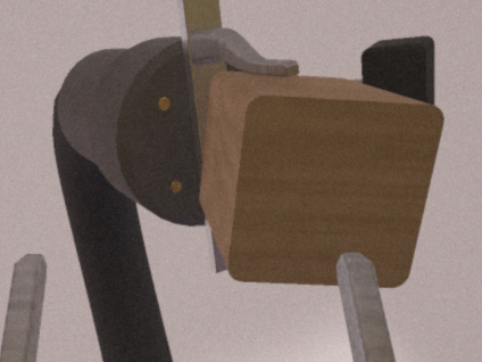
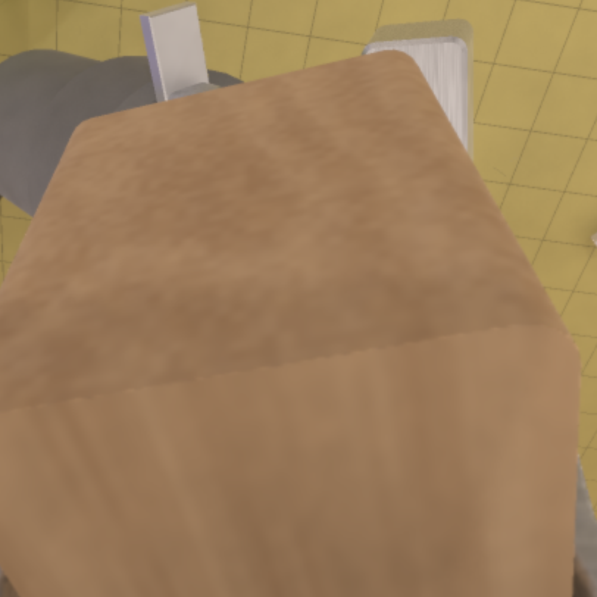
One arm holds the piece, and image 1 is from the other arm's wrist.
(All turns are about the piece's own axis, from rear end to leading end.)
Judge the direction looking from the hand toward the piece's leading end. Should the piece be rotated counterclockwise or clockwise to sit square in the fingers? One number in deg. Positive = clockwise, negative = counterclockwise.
12

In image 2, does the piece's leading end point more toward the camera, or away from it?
away
